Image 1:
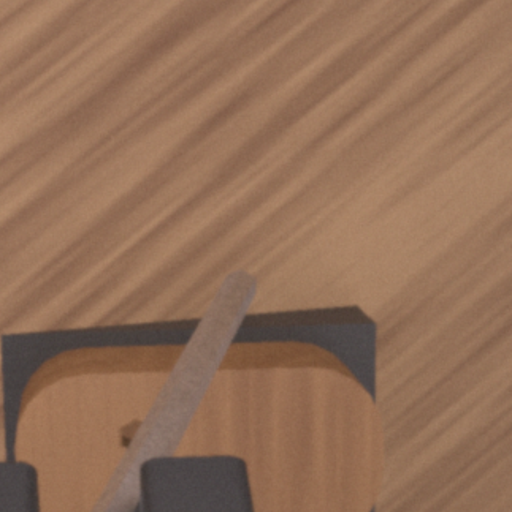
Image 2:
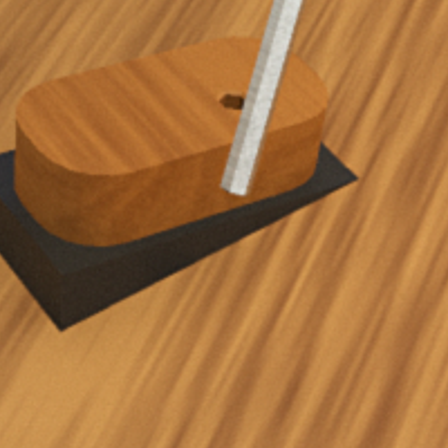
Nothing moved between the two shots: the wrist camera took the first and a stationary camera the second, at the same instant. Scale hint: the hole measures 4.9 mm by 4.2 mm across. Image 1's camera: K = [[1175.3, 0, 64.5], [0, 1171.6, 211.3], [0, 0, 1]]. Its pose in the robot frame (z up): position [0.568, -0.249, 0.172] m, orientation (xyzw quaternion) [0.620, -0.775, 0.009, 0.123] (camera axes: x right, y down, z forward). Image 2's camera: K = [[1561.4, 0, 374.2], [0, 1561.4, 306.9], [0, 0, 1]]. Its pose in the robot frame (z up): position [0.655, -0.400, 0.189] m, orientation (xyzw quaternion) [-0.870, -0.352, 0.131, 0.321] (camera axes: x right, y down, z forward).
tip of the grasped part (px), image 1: [242, 283]
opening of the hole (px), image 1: [136, 438]
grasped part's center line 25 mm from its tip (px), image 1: [192, 374]
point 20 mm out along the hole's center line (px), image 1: [145, 492]
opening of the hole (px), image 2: [234, 100]
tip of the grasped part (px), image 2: [234, 191]
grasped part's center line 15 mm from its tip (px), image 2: [262, 96]
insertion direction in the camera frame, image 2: [-0.17, 0.73, 0.66]
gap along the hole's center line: 2.4 mm
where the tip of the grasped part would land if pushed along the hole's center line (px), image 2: [232, 204]
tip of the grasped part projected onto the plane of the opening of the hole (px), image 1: [239, 279]
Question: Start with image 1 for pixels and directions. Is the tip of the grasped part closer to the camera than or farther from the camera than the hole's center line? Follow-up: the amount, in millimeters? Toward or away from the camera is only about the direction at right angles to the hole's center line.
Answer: 17.0 mm closer
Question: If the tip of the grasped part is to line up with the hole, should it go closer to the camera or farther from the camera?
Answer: farther
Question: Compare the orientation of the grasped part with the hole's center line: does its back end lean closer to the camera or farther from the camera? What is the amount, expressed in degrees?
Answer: 8° farther
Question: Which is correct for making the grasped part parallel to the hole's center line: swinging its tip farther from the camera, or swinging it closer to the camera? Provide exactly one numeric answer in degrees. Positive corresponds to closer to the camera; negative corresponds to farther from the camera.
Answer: -8
